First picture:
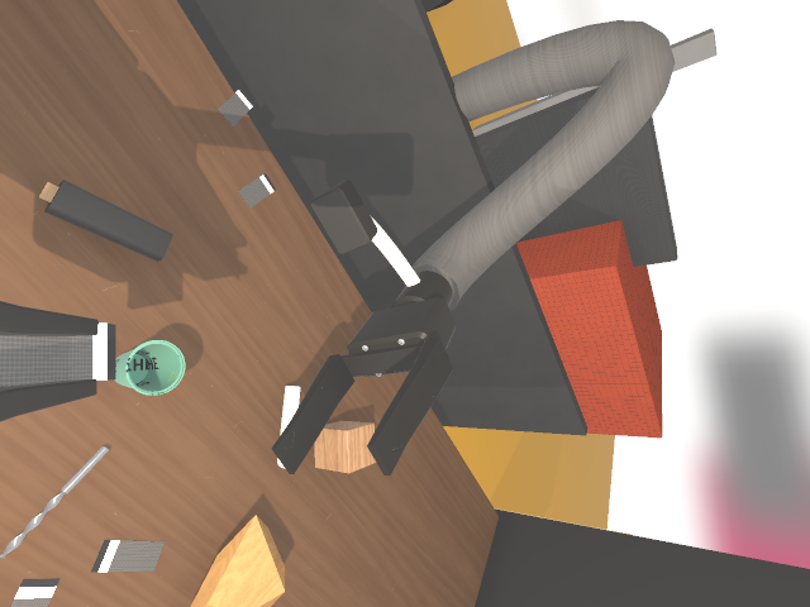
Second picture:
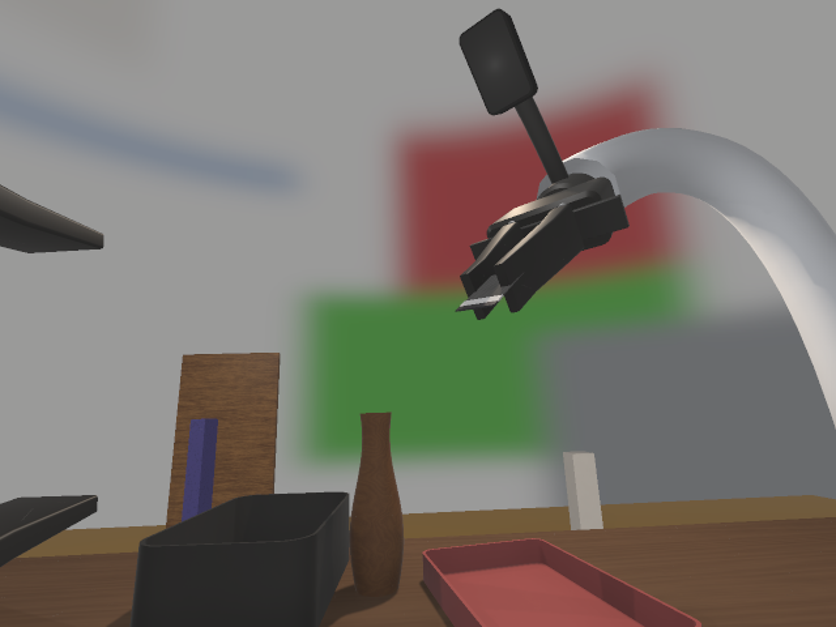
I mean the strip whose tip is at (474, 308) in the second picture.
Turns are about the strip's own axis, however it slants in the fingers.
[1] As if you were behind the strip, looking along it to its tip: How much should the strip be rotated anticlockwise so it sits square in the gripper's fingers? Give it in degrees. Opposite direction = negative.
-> -3
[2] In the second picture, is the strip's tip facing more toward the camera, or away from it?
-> Toward
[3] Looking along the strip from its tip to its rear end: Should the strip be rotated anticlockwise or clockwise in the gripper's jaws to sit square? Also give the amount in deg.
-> Anticlockwise, 3°
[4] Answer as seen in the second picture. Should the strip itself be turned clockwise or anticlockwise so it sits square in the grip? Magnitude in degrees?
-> Anticlockwise, 3°
